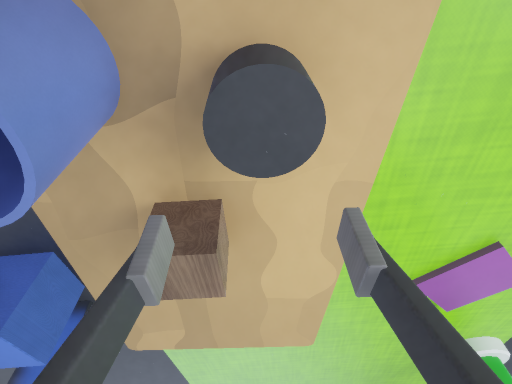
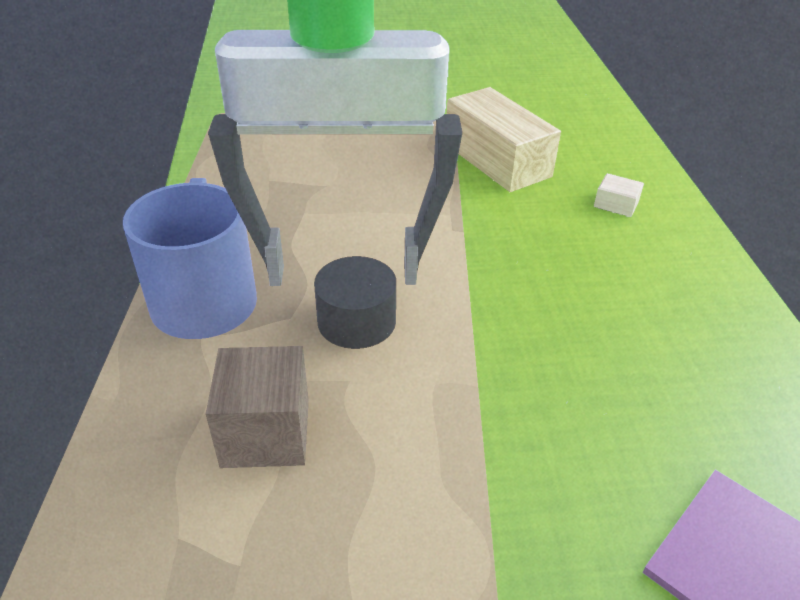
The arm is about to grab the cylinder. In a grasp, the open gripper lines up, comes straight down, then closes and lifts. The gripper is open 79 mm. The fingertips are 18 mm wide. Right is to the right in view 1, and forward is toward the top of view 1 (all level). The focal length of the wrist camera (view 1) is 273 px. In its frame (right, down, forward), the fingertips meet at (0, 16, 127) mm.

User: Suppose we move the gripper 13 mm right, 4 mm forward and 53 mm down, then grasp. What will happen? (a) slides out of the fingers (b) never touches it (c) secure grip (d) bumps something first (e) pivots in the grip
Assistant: a

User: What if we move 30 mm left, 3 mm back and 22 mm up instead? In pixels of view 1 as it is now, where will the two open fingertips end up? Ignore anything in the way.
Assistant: (87, 276) and (279, 268)

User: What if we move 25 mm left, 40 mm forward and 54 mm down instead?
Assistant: (128, 103) and (278, 97)

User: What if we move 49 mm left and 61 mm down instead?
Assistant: (112, 160) and (237, 155)

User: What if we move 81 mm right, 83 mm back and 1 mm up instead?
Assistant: (317, 313) and (435, 308)
